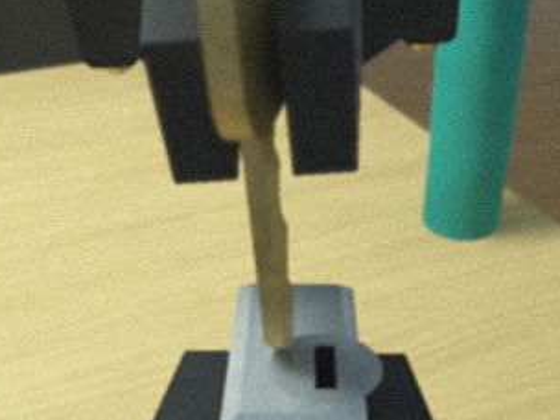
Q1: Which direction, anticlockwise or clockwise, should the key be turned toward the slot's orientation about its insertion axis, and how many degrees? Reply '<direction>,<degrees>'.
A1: anticlockwise,10
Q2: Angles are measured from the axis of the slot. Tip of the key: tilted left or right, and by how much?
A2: Right by 5°
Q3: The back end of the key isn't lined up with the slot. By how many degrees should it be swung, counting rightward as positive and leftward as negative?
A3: +5°
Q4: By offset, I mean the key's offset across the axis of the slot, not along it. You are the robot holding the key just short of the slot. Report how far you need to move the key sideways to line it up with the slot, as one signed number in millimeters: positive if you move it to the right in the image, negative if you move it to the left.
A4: +5.7 mm
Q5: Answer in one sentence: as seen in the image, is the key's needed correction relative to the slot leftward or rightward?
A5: Its needed correction is rightward.
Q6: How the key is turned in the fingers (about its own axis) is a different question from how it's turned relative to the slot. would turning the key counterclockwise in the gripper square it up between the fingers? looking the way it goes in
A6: yes
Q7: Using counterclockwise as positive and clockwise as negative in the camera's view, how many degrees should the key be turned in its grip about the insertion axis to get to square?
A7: +10°
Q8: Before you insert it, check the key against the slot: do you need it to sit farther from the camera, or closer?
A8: Closer
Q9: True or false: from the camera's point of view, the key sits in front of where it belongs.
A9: False
